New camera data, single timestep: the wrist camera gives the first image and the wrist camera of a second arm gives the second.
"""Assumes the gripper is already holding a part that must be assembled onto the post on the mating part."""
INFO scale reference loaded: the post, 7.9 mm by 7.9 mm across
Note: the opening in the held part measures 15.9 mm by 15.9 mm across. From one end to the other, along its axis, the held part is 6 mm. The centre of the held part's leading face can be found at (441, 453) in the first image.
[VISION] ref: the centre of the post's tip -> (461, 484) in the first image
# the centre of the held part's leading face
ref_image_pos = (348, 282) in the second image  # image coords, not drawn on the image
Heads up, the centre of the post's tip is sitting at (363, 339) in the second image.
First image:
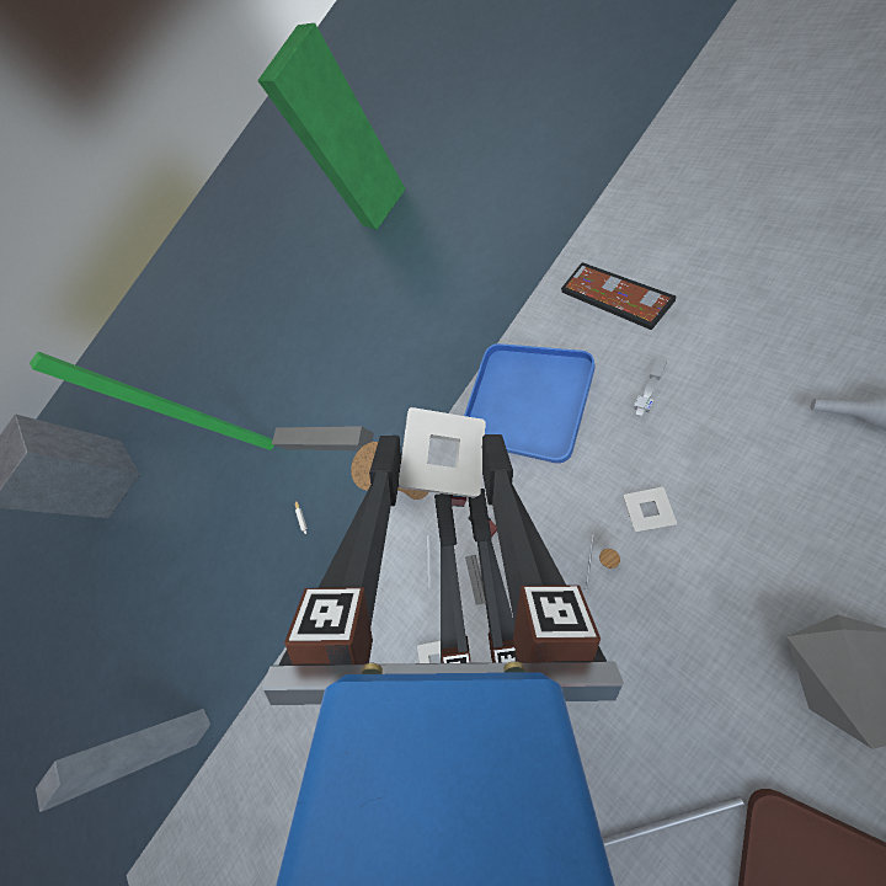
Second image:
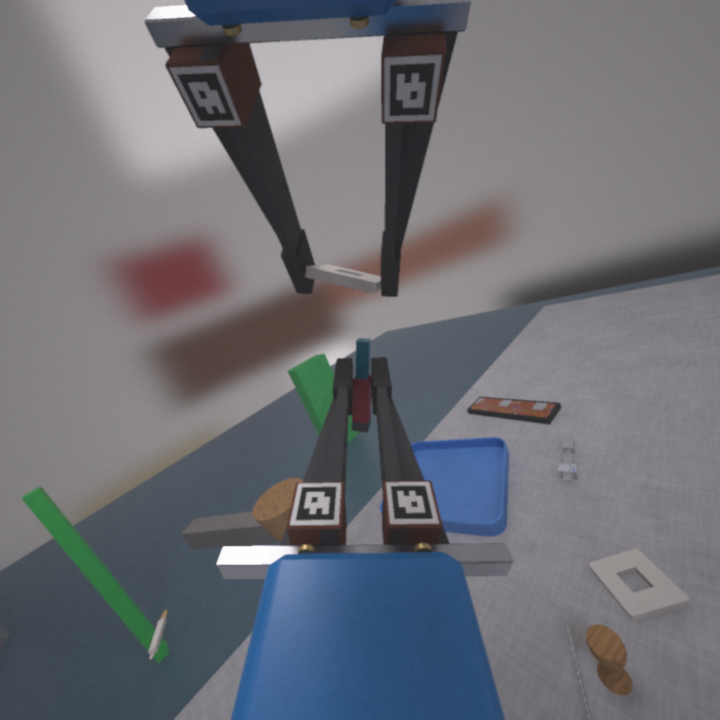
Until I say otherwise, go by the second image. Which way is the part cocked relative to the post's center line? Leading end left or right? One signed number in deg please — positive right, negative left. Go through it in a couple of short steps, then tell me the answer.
Leading end at (348, 282)
10 mm back along its center line: (350, 266)
If it were straight, that would be at (348, 265)
The difference has a component of 2.9 px right
At about 1.61 px/mm, that's 2.9 / 1.61 = 1.8 mm
Its tail end leans asin(1.8 / 10) = 10° that way, so its leading end points left
=> -10

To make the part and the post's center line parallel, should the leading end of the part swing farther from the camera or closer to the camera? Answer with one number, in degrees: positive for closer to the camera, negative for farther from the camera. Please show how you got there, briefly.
If it were straight, the part would be seen about 85° from end-on
It's seen about 83° from end-on
Its tail end leans 85 - 83 = 2° closer to the camera, so its leading end points farther from the camera
=> 2

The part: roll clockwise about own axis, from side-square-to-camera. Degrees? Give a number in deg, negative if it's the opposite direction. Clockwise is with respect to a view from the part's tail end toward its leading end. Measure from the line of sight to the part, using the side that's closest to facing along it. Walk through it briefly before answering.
Across its leading end, its midline runs from (316, 274) to (380, 289)
Square to the camera, that would run from (314, 275) to (380, 288)
So it's rolled about 14° clockwise
=> 14

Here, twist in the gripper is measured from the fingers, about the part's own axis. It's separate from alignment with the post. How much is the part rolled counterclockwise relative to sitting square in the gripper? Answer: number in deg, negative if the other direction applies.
-6

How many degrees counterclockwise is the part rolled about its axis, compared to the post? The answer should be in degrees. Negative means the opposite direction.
-1

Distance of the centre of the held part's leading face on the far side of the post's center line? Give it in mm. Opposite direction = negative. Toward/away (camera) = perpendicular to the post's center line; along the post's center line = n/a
11.8

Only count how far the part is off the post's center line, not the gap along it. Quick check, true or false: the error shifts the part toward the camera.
False
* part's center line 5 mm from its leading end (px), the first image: (443, 451)
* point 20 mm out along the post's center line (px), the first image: (462, 478)
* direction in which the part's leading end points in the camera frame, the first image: [-0.18, 0.27, 0.94]
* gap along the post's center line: 34.3 mm
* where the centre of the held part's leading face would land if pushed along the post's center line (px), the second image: (347, 334)
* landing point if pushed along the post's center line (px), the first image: (441, 468)
